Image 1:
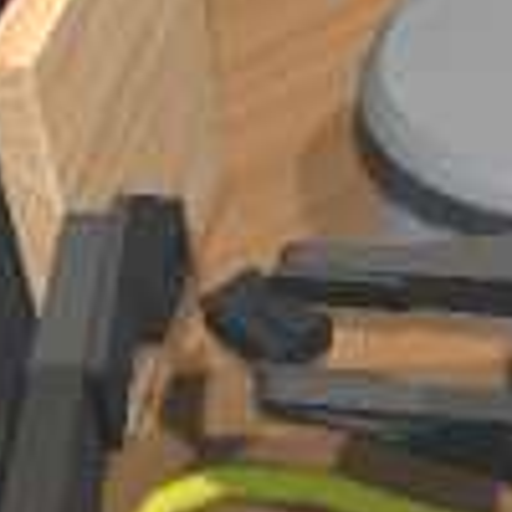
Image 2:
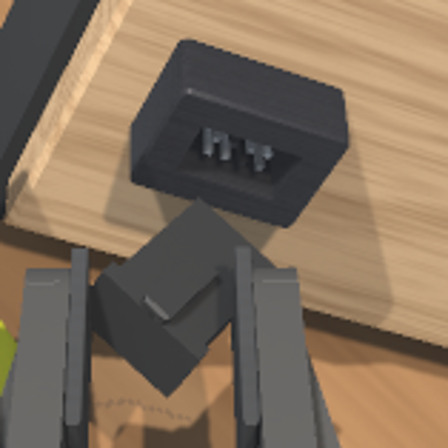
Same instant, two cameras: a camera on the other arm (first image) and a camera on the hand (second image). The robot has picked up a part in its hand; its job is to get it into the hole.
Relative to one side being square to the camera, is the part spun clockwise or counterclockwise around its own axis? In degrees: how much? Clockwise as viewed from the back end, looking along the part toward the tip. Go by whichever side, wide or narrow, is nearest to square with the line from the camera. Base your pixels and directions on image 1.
Hard to tell from this view: probably between 52 degrees clockwise and 17 degrees clockwise. A closer look or another angle would help.
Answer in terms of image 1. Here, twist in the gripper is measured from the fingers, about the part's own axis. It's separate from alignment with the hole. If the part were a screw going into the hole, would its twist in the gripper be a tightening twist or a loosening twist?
It would be a tightening twist of 31 degrees.
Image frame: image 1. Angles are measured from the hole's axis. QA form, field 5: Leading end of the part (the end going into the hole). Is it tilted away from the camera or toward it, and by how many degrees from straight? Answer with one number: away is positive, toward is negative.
26°
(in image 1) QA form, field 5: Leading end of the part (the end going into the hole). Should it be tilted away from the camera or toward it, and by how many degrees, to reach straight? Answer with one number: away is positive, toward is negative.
-26°
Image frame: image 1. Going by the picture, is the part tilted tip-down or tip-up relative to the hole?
tip-up
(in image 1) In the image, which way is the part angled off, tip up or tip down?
Tip up
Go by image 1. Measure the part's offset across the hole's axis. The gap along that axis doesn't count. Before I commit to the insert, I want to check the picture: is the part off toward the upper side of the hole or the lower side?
It's off toward the lower side in the picture.
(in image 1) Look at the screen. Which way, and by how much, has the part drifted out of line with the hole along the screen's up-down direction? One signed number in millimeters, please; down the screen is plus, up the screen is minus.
+3.0 mm
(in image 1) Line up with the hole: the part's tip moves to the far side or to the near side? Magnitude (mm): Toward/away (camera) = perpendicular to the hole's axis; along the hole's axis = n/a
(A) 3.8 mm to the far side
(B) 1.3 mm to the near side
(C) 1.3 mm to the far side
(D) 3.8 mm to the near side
D
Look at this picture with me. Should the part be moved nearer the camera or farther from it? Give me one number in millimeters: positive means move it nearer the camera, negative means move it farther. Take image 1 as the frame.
+3.8 mm
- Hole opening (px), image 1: (173, 271)
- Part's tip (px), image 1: (226, 296)
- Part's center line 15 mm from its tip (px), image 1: (290, 342)
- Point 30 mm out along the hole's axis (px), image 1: (360, 289)
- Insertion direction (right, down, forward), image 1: [-0.99, -0.08, 0.14]
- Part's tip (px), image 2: (225, 249)
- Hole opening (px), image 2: (238, 164)
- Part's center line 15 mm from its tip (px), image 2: (150, 321)
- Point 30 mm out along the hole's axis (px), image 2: (250, 394)
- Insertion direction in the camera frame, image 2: [-0.01, -0.73, 0.68]
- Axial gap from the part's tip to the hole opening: 8.0 mm
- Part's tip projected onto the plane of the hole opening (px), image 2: (223, 194)
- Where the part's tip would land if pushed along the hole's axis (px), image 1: (178, 291)
